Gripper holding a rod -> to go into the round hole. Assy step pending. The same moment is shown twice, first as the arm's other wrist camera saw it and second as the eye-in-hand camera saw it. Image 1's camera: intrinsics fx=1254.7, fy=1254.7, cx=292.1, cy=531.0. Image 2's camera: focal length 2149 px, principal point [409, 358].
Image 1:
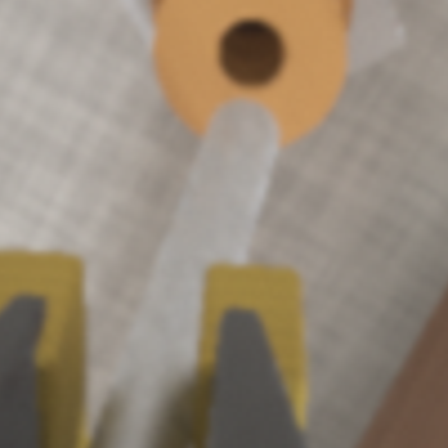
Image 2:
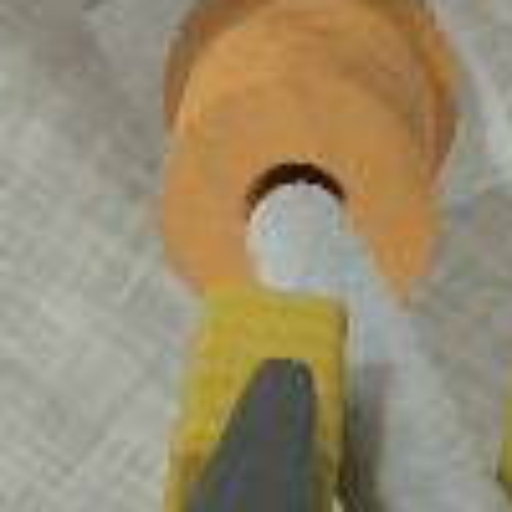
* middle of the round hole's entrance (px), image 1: [250, 54]
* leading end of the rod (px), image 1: [244, 133]
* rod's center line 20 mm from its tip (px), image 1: [207, 245]
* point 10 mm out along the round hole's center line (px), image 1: [249, 82]
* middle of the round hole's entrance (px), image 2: [297, 211]
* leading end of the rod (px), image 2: [299, 234]
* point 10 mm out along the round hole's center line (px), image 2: [289, 267]
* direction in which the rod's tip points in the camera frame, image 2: [-0.16, -0.29, 0.94]
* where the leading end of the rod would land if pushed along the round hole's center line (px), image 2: [308, 161]
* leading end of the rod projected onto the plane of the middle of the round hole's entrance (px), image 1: [245, 92]

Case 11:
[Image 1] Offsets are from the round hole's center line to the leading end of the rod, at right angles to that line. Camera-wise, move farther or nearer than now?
Nearer

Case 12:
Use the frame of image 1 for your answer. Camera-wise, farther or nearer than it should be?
Farther

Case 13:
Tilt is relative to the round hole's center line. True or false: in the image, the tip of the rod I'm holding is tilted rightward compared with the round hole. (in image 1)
True

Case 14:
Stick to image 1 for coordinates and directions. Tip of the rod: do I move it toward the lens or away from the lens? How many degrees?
Away from the lens, 10°

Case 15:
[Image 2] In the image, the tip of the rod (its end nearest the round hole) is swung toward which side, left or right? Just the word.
left

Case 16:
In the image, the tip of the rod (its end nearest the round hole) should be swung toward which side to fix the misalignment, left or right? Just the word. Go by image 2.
right
